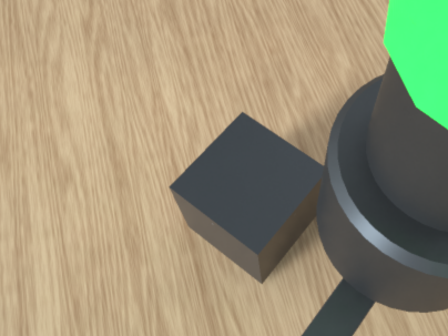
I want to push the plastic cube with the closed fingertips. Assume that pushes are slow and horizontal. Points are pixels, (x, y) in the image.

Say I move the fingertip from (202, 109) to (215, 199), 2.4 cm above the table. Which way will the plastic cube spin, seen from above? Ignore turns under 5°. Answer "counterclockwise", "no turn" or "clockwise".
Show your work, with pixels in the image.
In the image, it goes mostly down.
The center of mass is at (252, 200).
The push's line passes left of the center of mass.
Pushing down, left of the center of mass, turns it counterclockwise.
Answer: counterclockwise
